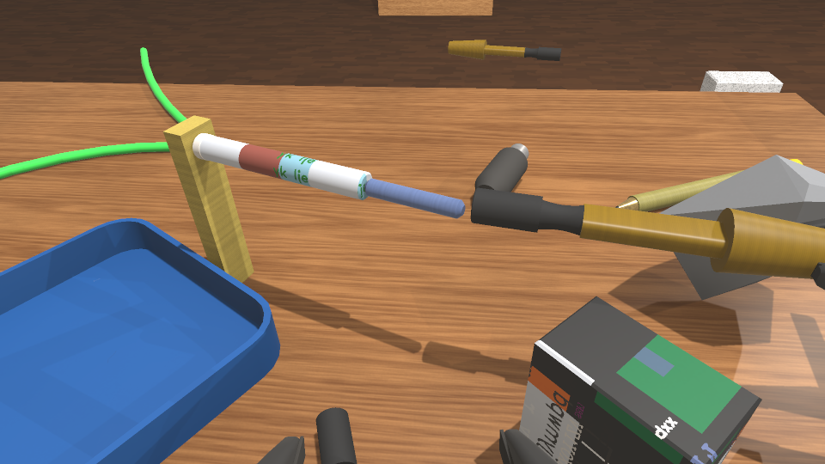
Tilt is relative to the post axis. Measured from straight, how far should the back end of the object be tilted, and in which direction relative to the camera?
8°, toward the camera

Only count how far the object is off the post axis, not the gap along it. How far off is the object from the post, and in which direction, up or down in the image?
2.1 mm up

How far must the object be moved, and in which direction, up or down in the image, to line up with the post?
2.1 mm down

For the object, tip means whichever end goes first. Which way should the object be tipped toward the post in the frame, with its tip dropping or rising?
rising

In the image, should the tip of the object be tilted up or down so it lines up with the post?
up

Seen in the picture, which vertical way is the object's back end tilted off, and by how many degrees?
Up, 6°
